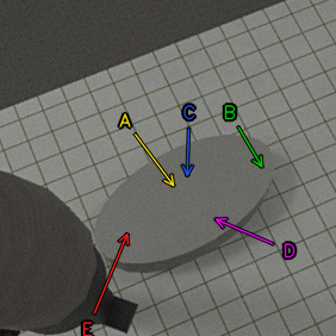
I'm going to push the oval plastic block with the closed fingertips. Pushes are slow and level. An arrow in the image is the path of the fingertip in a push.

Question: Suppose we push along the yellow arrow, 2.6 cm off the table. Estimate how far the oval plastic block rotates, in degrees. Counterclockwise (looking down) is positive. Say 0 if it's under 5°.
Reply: 0
